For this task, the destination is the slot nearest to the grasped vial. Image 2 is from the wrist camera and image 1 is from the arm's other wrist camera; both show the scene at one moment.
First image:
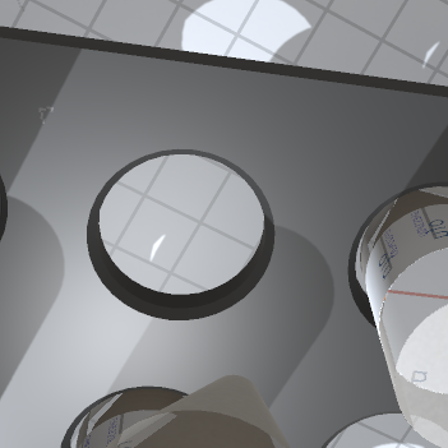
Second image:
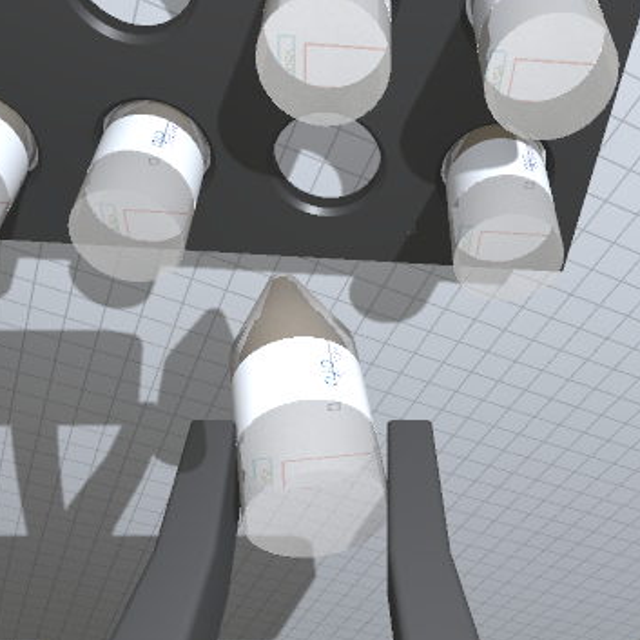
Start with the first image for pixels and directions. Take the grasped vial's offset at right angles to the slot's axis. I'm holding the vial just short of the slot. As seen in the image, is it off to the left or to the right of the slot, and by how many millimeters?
To the right, 7.9 mm

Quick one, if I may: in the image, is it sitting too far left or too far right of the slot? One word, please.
right

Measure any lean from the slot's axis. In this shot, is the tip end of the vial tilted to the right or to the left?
It's tilted to the right.

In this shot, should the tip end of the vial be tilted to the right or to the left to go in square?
It should be tilted to the left.

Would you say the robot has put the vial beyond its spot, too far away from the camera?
Yes

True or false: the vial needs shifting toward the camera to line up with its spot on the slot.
True
